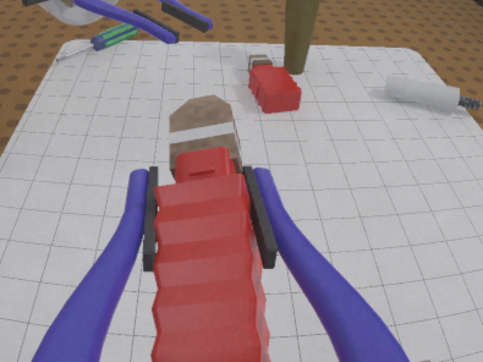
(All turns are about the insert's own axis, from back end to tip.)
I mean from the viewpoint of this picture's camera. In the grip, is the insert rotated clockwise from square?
No
